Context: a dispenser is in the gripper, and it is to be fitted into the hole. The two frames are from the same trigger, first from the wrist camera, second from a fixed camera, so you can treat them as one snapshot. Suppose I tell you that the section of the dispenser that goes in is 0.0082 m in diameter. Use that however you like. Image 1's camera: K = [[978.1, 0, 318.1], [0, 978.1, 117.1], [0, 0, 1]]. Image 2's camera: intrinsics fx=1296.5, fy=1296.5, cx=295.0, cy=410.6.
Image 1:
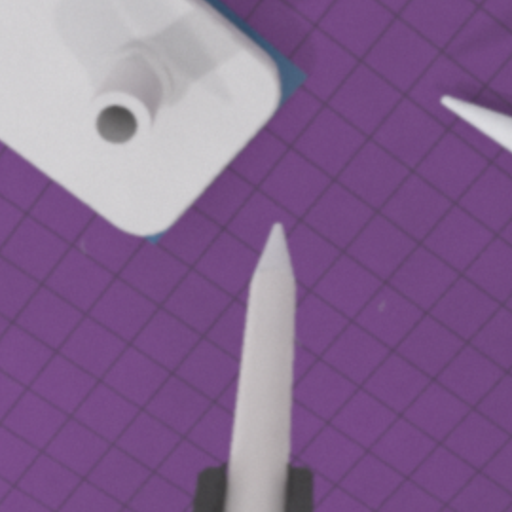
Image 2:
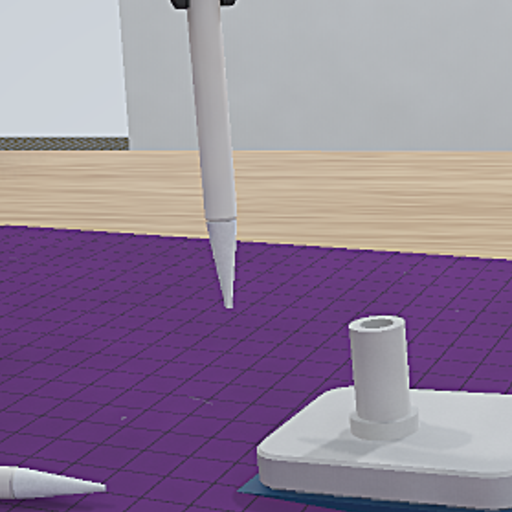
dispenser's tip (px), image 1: [278, 227]
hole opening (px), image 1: [116, 124]
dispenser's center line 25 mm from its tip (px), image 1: [273, 290]
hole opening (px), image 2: [376, 323]
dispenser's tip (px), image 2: [228, 308]
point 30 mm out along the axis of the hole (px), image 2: [367, 207]
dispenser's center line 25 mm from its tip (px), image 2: [220, 212]
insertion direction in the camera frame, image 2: [0.10, 0.94, 0.33]
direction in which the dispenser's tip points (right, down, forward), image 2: [0.07, 0.96, 0.26]
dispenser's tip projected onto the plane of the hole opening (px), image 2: [230, 325]
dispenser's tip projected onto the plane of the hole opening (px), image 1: [277, 217]
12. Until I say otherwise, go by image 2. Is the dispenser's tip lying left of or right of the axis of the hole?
left
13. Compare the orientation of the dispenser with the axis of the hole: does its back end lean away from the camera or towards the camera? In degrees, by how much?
4° away
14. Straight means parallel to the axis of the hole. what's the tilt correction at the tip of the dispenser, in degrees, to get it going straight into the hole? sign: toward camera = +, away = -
-4°
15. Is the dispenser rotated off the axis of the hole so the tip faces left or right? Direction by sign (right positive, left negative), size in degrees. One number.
-2
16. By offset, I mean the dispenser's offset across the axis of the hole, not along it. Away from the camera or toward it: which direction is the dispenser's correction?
Toward the camera.
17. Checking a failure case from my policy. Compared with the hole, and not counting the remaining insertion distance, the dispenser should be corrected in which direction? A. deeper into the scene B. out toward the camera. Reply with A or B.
B
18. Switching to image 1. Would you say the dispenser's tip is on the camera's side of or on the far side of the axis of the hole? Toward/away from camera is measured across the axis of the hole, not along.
far side
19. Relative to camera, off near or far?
Far
